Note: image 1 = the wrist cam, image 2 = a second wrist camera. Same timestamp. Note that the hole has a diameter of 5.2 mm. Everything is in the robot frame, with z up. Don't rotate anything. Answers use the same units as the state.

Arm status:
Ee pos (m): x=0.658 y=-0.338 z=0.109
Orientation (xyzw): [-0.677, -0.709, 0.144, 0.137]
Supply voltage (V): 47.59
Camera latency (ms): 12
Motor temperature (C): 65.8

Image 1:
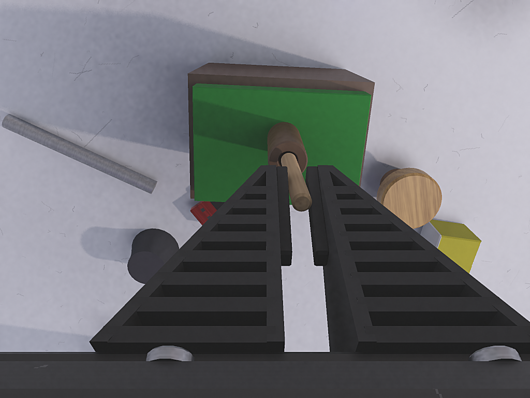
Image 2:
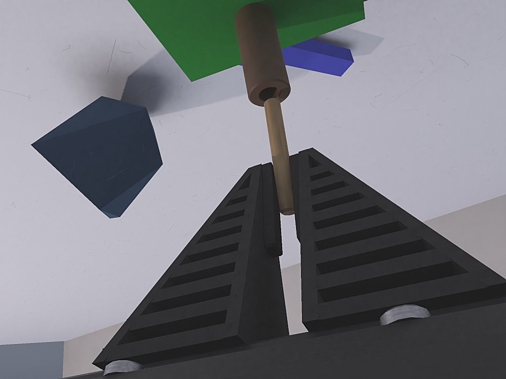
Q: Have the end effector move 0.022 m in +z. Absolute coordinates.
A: x=0.658 y=-0.338 z=0.131

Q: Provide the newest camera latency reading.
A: 12 ms
